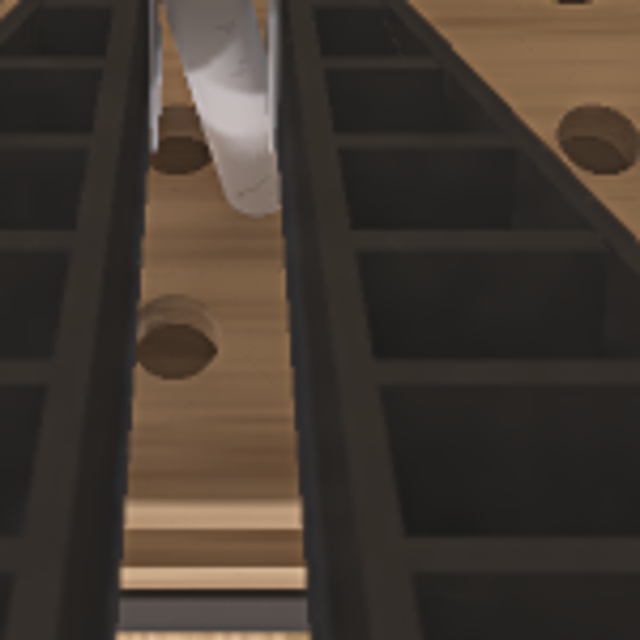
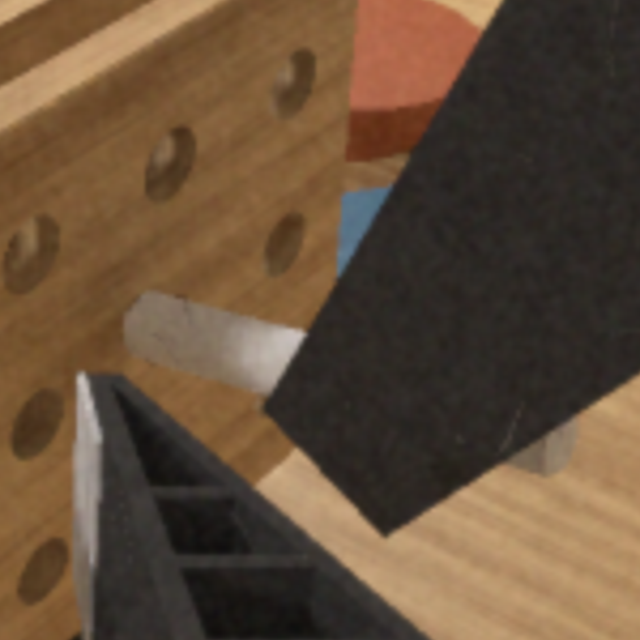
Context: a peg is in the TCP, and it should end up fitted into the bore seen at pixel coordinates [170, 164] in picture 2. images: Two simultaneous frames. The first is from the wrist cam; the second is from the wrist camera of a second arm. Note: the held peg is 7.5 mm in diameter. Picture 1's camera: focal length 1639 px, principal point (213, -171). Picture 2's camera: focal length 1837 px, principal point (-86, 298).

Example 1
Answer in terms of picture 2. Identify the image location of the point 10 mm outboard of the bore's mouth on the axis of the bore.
(245, 196)
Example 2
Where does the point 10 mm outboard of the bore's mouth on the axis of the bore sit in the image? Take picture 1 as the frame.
(172, 285)
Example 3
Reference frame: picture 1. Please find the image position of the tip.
(260, 185)
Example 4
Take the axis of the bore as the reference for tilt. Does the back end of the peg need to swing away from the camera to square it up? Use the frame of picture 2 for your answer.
No
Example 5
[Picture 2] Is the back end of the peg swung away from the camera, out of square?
Yes
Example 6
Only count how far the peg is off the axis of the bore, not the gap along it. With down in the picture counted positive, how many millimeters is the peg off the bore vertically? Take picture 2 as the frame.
17.1 mm
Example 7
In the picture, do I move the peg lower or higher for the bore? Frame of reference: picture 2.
Move it higher in the picture.
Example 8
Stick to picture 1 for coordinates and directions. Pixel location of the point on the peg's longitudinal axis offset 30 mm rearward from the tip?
(216, 30)
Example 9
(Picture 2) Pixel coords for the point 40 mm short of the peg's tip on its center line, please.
(488, 420)
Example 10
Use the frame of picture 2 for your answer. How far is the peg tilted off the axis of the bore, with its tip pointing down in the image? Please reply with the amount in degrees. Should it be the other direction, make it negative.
9.5
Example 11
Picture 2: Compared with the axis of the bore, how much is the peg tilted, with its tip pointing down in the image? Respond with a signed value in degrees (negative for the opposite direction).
9.5
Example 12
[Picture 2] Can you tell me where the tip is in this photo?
(135, 322)
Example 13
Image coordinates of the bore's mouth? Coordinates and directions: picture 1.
(174, 336)
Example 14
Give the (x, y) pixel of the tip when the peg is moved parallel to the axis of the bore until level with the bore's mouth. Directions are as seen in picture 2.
(119, 314)
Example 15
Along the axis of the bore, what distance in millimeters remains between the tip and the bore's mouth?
2.3 mm
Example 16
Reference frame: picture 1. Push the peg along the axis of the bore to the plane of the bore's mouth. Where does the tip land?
(260, 197)
